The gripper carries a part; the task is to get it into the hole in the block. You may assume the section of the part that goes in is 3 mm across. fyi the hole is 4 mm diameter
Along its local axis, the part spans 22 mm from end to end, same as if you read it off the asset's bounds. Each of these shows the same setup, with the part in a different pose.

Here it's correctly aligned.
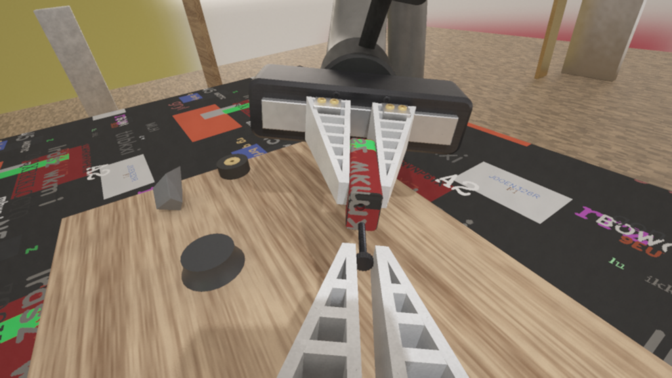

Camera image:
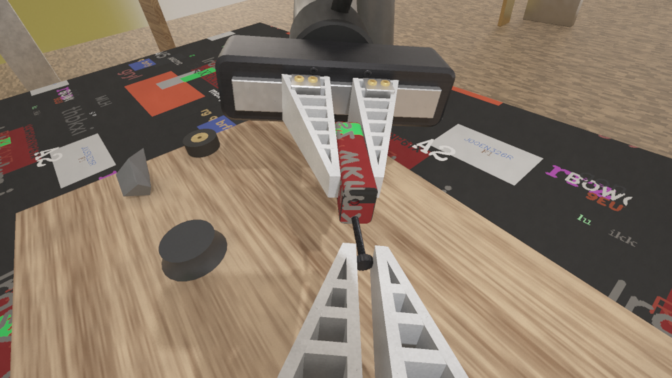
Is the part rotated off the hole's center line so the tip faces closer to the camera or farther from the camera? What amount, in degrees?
closer, 5.1 deg
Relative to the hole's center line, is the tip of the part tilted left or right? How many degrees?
left, 1.2 deg
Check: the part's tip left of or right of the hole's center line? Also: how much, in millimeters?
left, 1.2 mm
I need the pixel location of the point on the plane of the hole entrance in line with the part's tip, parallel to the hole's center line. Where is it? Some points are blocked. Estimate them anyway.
(352, 202)
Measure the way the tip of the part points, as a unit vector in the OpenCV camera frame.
[-0.11, -0.71, 0.70]
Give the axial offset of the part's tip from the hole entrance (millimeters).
8.8 mm
